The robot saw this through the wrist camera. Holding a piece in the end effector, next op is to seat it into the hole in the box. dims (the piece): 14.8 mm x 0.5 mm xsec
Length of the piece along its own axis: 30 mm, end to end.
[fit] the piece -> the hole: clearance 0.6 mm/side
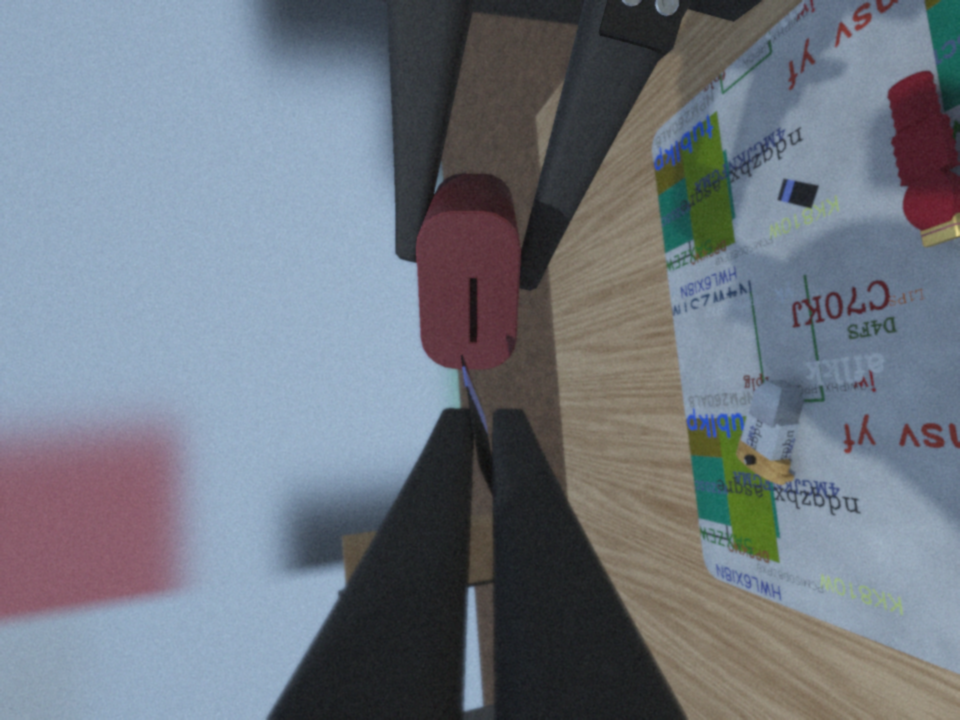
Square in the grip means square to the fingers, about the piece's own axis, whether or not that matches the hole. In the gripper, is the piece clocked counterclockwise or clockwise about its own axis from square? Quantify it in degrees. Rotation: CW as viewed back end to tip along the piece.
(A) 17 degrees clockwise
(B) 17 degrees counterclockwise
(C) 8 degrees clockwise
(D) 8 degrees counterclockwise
B
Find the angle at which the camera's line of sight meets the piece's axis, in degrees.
40 degrees
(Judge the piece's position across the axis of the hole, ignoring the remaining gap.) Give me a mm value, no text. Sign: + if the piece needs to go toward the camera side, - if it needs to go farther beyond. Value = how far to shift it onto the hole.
9.4
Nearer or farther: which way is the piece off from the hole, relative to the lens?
Farther
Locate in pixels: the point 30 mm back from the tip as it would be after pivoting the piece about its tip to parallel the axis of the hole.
[467, 474]
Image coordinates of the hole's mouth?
[473, 311]
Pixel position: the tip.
[471, 380]
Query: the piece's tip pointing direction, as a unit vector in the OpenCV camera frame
[-0.12, -0.60, 0.79]
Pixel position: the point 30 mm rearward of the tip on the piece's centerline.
[491, 492]
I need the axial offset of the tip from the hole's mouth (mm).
15.0 mm
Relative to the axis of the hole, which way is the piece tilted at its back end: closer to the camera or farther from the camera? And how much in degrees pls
farther, 8 degrees
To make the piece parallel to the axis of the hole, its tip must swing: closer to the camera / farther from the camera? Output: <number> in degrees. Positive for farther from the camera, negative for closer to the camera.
8
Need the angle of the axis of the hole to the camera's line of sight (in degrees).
24 degrees
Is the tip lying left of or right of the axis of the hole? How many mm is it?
right, 0.5 mm
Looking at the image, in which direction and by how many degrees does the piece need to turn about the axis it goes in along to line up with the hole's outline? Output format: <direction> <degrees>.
clockwise 17
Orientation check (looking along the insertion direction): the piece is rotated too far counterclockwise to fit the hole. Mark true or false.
True
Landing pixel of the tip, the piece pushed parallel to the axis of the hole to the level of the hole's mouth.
[473, 348]
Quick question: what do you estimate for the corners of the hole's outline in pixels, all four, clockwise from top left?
[469, 278], [477, 278], [477, 342], [469, 342]
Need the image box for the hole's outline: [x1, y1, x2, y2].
[469, 278, 477, 342]
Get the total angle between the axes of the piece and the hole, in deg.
12 degrees
